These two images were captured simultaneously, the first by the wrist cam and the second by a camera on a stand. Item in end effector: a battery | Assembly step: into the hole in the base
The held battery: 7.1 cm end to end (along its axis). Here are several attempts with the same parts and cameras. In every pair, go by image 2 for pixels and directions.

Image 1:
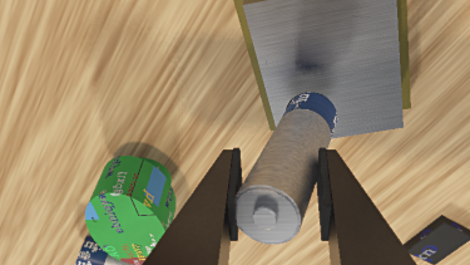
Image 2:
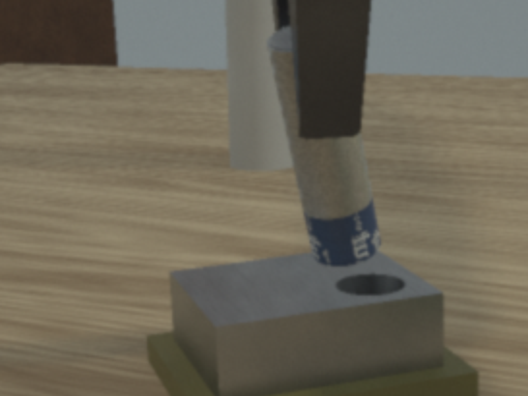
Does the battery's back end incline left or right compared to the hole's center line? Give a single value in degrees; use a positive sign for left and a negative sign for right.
8
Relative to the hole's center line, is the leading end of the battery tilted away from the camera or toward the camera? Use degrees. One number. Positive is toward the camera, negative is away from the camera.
-15
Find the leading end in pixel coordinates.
(346, 248)
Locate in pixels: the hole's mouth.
(370, 284)
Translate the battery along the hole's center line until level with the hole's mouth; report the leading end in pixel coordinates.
(347, 285)

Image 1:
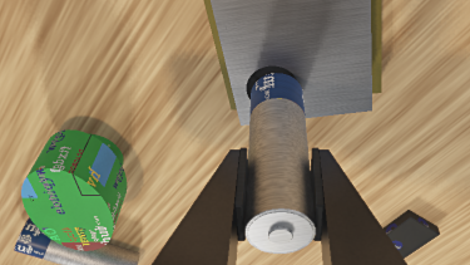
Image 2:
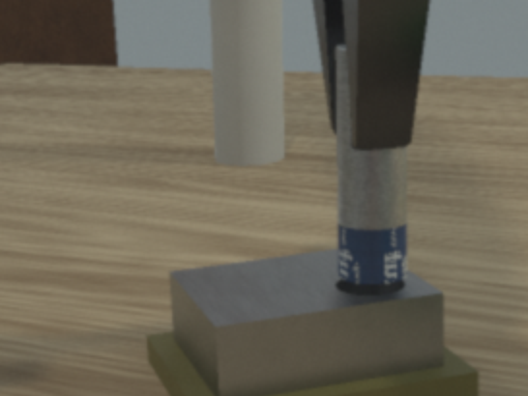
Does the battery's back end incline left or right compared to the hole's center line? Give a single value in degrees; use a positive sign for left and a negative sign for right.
-1
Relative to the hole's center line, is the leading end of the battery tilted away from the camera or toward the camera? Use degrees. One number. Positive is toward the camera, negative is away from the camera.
1
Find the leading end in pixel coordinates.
(372, 275)
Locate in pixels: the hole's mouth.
(370, 284)
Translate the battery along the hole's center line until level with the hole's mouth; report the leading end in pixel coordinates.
(372, 282)

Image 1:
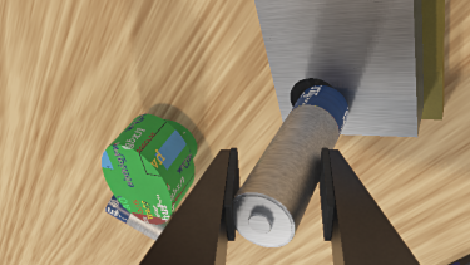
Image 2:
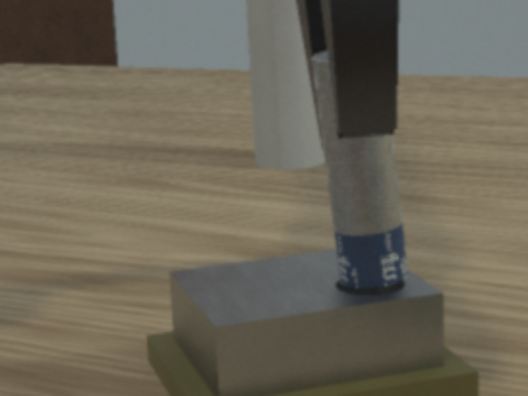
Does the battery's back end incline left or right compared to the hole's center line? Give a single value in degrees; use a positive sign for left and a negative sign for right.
5
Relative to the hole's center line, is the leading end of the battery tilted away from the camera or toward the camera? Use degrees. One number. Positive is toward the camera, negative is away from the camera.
-2
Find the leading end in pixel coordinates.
(374, 276)
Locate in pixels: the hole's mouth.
(370, 284)
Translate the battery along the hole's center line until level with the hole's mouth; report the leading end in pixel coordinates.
(374, 280)

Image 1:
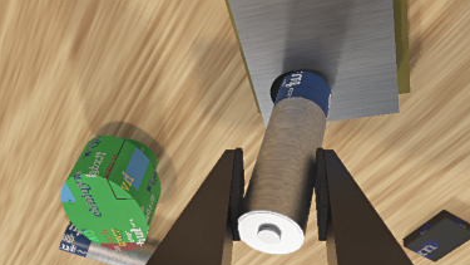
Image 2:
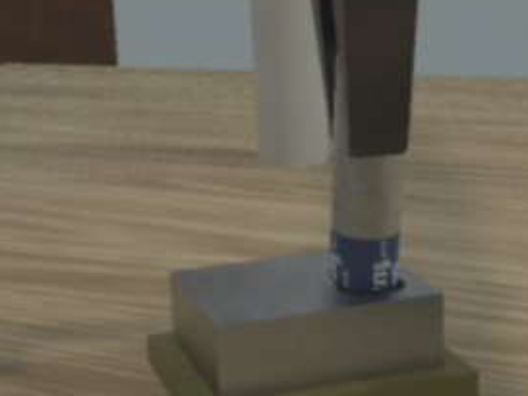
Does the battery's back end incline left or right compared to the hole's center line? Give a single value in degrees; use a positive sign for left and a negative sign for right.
-4
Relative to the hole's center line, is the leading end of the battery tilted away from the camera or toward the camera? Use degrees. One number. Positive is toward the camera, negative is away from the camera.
-7
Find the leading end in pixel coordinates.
(363, 276)
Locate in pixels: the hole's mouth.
(370, 284)
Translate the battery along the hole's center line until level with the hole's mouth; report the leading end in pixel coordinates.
(363, 281)
